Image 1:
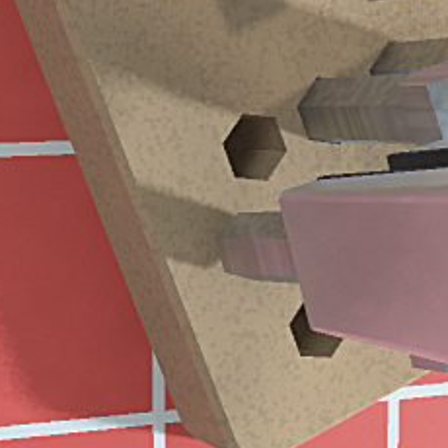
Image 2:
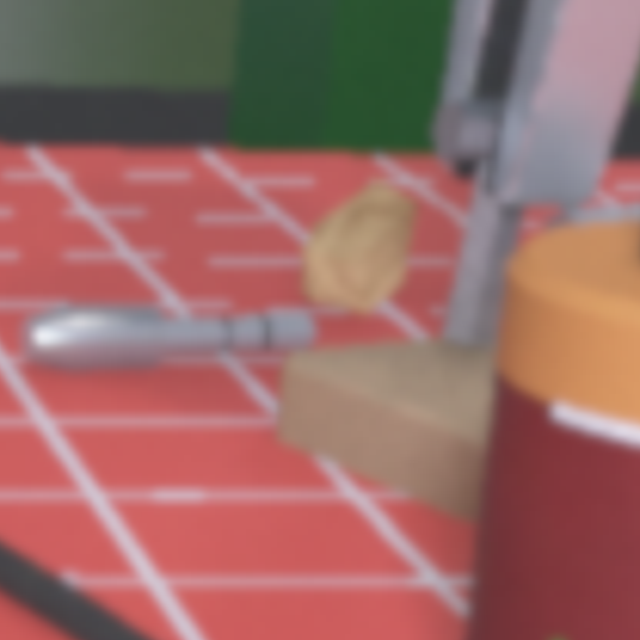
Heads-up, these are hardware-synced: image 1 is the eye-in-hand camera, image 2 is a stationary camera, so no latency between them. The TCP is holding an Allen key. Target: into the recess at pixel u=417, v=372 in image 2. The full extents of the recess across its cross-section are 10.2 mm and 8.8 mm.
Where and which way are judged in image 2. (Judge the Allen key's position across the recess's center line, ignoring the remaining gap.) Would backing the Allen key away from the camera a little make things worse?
Yes
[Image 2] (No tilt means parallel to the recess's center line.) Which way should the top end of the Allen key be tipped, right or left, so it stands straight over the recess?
It should be tipped left.
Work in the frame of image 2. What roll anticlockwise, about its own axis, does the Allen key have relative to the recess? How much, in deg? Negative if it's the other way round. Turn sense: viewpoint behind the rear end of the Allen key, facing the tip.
-9
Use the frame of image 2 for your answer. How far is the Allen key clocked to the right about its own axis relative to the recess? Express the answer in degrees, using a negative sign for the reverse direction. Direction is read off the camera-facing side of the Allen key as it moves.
-9
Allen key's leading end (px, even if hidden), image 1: (243, 246)
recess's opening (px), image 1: (319, 326)
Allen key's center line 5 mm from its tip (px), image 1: (265, 247)
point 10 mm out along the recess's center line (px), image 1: (366, 339)
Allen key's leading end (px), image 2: (468, 341)
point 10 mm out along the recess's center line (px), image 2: (424, 311)
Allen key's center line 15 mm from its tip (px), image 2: (487, 253)
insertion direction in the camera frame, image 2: [-0.05, 0.94, 0.33]
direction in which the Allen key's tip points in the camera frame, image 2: [-0.15, 0.93, 0.35]
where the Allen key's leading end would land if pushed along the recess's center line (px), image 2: (466, 353)
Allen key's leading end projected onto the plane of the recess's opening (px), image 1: (235, 245)
